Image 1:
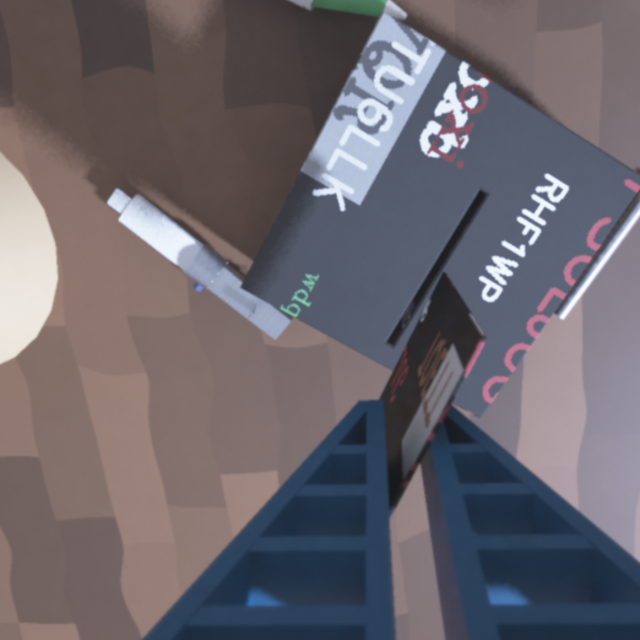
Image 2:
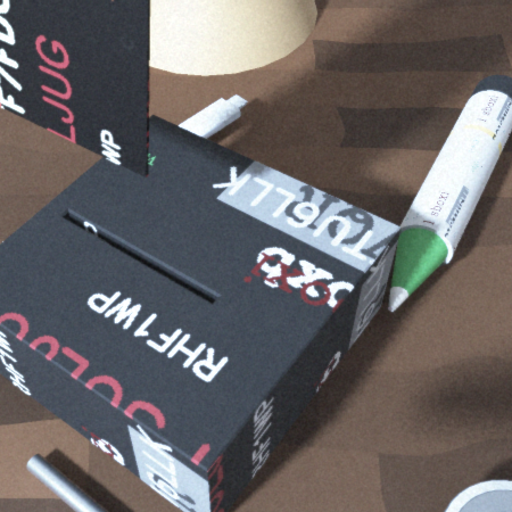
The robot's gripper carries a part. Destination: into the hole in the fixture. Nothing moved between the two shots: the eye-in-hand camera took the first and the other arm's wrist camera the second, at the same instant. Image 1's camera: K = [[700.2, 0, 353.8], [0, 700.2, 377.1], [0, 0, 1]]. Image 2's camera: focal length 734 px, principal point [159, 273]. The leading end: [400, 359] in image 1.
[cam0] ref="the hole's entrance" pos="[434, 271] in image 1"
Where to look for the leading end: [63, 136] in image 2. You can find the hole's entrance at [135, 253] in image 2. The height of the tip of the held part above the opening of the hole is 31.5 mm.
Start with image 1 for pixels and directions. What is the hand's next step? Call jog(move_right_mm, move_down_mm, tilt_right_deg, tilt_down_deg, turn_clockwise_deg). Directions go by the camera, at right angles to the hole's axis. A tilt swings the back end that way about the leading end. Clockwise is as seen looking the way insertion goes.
jog(11.7, -18.3, 2, 6, 5)
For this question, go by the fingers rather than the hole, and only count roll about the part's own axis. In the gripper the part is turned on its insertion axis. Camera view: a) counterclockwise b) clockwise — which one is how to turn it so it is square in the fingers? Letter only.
a
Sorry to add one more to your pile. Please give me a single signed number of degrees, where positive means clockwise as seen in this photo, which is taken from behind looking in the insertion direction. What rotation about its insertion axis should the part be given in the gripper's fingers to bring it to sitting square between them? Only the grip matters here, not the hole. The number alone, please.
-26
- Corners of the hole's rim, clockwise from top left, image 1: [480, 189], [487, 194], [393, 346], [386, 342]
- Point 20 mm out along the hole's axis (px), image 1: [440, 285]
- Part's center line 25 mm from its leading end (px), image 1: [401, 382]
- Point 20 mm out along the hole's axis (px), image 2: [127, 203]
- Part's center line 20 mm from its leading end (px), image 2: [57, 71]
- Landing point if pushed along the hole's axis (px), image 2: [82, 219]
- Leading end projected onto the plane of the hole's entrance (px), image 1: [396, 327]
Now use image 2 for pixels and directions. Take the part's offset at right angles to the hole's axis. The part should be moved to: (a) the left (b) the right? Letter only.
b
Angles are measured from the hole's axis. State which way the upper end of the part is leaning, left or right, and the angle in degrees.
Right, 6 degrees
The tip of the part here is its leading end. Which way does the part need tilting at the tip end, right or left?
Right
